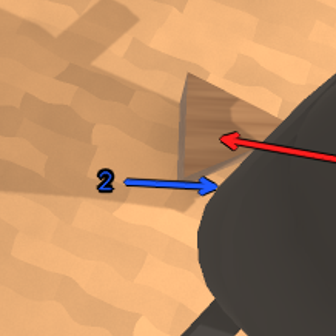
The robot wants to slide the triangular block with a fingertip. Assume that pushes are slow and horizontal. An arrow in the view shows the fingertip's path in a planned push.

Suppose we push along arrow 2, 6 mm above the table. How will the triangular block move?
It slides, and turns counterclockwise by about 60° (seen from above).
